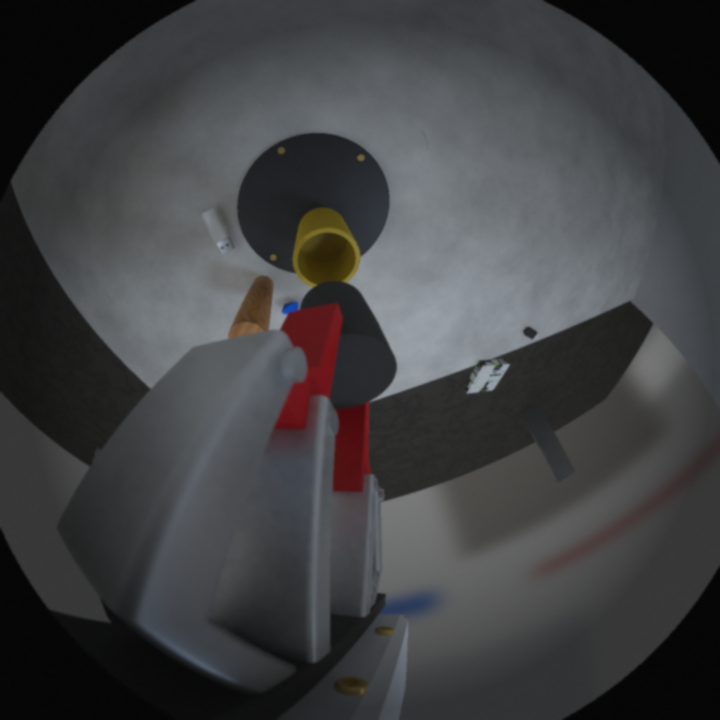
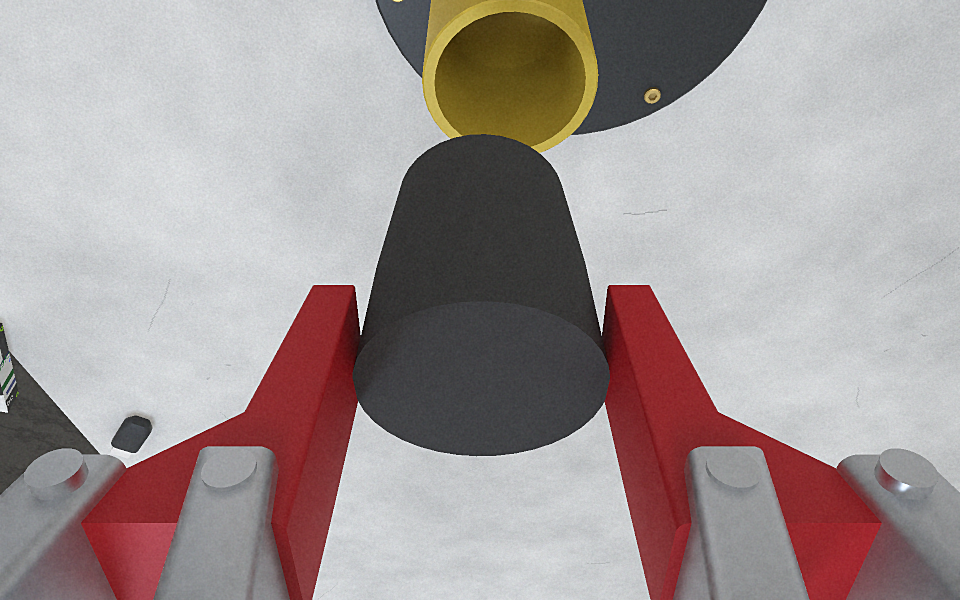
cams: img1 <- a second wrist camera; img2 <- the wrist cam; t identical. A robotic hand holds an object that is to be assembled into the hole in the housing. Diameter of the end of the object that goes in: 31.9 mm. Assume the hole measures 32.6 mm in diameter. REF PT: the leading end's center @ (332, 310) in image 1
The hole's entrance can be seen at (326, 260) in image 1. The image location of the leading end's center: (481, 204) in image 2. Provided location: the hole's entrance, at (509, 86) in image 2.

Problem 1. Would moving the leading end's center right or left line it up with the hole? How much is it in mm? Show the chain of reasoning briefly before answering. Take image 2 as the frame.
Leading end at (481, 204), hole at (509, 86)
Gap along the axis ≈ 42.9 mm
Pushed straight in, it lands at (481, 78)
Its miss has a component of 28.4 px left
Scale that way ≈ 4.65 px/mm
Offset = 28.4 / 4.65 = 6.1 mm
Answer: 6.1 mm right
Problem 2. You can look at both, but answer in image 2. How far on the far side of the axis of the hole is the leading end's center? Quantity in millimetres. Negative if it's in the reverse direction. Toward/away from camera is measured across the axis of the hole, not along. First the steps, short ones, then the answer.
Image 2: leading end at (481, 204), hole at (509, 86)
Image 1: leading end at (332, 310), hole at (326, 260)
Let g be the gap along the axis, d the offset away from image 2's camera, and s the offset to the right in image 2
s ≈ -6.1 mm
In image 2 it looks 19.0 mm out along the axis: 0.49 g + 0.87 d + 0.03 s = 19.0
In image 1 it looks -1.0 mm across the axis (right is positive): 0.98 d - 0.17 s = -1.0
Solving: g = 42.8 mm, d = -2.1 mm
Answer: -2.1
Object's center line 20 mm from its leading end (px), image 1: (337, 339)
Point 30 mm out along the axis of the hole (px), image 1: (330, 283)
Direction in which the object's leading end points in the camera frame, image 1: [-0.20, -0.70, 0.69]
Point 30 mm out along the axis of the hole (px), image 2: (514, 168)
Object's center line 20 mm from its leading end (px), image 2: (481, 288)
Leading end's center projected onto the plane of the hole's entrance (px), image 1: (326, 270)
